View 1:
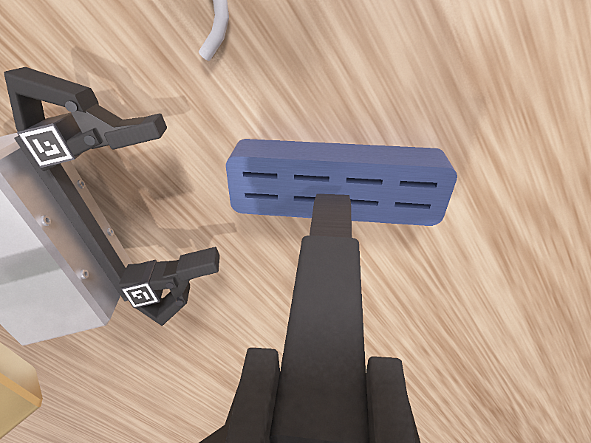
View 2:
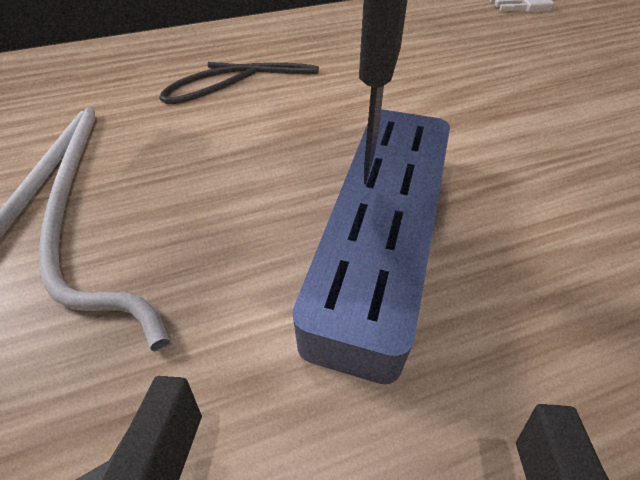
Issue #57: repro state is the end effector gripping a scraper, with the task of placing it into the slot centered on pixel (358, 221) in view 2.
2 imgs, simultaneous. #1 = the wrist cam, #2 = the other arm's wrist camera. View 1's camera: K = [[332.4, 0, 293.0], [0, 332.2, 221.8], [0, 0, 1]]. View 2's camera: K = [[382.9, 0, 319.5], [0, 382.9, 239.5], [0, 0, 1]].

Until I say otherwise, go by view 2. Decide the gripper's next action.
Turn the scraper 2 deg clockwise, as seen from its rear end. Shift the scraper 2 mm left and 11 mm toward the camera. Then guide it straight in.

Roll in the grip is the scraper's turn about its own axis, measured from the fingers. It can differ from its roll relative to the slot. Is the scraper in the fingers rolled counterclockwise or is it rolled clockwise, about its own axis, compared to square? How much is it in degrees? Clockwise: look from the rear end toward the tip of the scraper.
0 deg
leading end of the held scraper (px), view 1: (332, 195)
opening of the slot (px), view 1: (311, 178)
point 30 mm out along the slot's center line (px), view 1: (307, 210)
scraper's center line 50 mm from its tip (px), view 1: (328, 266)
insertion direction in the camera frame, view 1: [0.10, -0.59, 0.80]
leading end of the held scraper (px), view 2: (369, 168)
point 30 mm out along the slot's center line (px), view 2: (364, 153)
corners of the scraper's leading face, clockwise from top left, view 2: (372, 154), (374, 154), (366, 184), (363, 184)
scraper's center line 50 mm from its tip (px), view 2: (385, 10)
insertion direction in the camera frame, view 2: [0.02, 0.63, 0.77]
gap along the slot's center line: 15 mm
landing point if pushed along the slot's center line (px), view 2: (365, 200)
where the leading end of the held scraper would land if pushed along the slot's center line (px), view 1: (333, 179)
